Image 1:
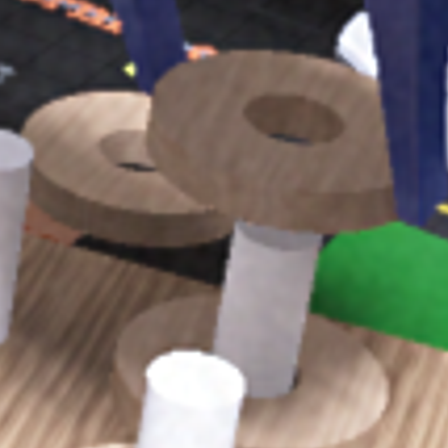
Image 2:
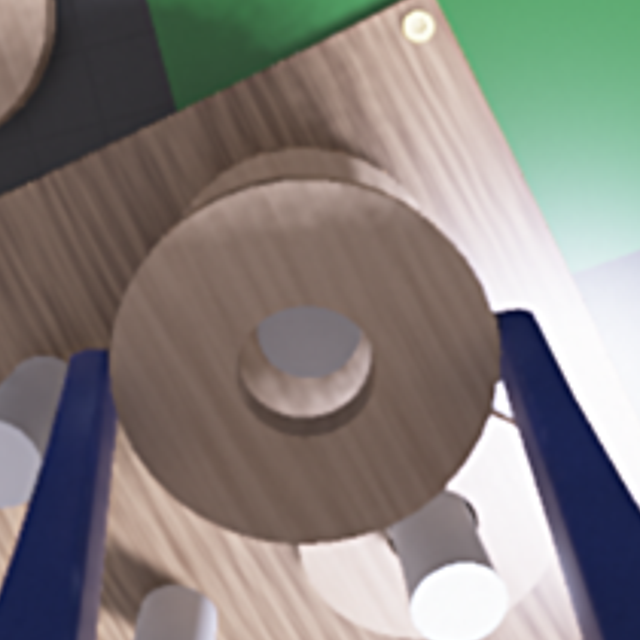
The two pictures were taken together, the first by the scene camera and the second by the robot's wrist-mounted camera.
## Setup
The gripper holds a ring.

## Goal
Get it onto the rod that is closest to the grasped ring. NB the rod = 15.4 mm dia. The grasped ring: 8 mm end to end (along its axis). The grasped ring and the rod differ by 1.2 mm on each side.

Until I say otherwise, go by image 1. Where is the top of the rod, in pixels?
(279, 227)
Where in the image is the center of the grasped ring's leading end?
(286, 159)
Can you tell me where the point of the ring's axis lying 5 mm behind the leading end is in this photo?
(291, 134)
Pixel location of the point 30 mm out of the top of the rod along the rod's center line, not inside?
(307, 79)
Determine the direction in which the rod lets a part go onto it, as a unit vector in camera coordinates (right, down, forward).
[-0.13, 0.87, 0.48]
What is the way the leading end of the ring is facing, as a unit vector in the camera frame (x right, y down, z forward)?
[-0.13, 0.87, 0.48]
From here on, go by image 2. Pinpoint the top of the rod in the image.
(309, 329)
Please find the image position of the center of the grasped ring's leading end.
(304, 355)
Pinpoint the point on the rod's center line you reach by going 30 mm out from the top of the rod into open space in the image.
(317, 390)
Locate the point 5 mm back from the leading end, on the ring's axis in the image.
(305, 365)
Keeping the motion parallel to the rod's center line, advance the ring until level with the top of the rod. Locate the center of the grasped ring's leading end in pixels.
(302, 331)
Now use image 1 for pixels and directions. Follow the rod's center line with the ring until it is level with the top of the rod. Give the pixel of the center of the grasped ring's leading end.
(273, 225)
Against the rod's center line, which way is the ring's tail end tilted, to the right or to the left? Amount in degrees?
0°
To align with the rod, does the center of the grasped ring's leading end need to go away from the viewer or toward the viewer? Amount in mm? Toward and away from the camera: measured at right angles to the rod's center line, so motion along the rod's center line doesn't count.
1 mm toward
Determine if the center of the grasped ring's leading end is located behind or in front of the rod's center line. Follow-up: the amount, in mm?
1 mm behind
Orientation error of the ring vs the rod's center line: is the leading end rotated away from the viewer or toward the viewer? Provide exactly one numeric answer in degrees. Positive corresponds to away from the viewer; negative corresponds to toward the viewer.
0
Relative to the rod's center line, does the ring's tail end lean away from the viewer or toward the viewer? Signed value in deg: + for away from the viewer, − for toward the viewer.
0
